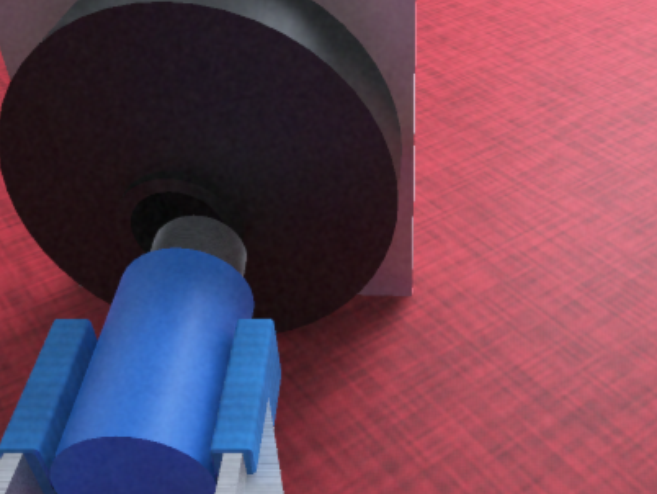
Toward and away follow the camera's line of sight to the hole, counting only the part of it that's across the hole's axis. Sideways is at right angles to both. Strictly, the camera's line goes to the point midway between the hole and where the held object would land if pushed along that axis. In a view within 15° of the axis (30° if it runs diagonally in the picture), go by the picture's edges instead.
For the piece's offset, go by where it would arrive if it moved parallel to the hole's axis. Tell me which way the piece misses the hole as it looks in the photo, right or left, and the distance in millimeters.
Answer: Right, 5.7 millimeters
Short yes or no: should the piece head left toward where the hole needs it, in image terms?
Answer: Yes
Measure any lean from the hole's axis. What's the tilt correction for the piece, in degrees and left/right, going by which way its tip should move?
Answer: 3° right
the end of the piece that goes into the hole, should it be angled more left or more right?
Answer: right
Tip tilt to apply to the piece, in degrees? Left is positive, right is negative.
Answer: -3°
